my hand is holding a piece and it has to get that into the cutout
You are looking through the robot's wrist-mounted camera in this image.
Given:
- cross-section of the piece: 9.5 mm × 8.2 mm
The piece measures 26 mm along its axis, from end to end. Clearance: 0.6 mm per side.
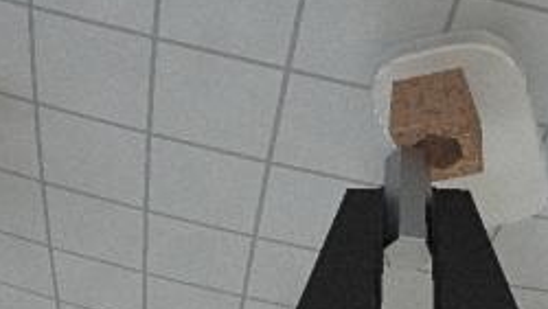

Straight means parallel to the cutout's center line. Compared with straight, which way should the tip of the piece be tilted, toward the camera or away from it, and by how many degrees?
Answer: Toward the camera, 6°
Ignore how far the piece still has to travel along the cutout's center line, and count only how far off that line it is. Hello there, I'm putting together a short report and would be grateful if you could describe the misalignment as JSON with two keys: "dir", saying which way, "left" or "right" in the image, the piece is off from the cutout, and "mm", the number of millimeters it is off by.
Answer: {"dir": "left", "mm": 6}
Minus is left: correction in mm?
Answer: 6 mm
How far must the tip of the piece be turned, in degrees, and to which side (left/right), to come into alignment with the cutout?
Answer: 2 degrees, right
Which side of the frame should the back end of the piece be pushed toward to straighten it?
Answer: Left
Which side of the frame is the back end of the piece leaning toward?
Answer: Right
